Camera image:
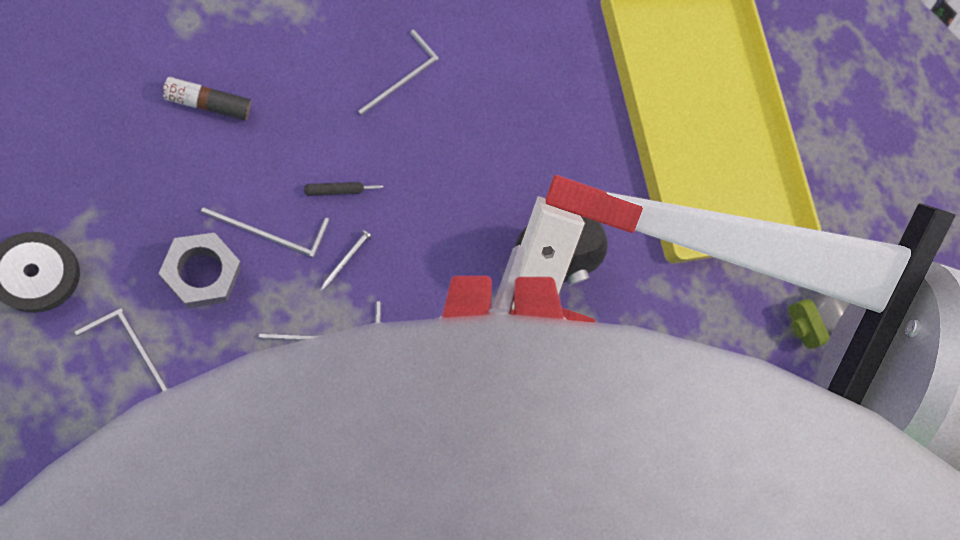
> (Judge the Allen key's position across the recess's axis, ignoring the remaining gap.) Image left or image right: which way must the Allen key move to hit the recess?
Image right
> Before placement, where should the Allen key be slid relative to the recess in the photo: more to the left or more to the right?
It should be slid more to the right.
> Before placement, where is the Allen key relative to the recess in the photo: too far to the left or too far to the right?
It's too far to the left.
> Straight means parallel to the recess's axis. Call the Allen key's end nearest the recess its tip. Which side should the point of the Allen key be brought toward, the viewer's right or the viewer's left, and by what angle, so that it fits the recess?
The viewer's left, 4°
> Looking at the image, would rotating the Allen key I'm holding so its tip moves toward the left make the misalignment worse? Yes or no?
No
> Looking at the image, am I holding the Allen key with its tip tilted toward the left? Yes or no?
No
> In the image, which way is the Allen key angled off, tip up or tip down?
Tip down
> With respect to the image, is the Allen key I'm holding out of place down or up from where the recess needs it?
up
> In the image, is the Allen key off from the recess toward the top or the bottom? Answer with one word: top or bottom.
top
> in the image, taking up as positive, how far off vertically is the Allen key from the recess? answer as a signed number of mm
+3 mm
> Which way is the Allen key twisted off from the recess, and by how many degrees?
Counterclockwise, 18°
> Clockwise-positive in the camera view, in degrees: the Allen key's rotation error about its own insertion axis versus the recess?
-18°
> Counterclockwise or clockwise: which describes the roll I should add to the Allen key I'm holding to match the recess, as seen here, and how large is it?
Clockwise, 18°.
